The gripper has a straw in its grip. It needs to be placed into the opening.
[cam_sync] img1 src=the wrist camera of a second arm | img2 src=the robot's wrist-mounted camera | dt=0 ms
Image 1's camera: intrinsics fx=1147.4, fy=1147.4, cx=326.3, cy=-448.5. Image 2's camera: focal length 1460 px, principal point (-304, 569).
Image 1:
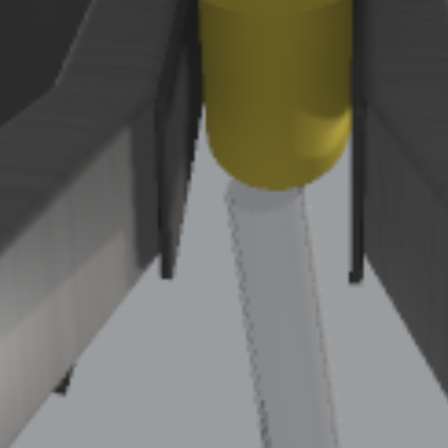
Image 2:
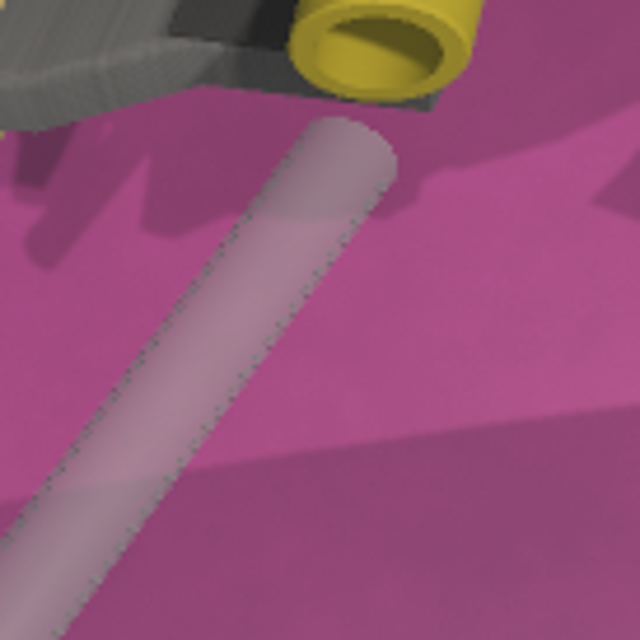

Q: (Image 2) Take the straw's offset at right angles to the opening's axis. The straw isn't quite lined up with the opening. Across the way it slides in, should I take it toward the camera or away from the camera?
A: toward

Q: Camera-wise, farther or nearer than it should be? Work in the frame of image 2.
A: Farther

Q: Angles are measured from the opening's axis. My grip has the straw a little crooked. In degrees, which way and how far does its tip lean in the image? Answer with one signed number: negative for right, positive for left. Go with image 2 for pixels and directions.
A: -19°
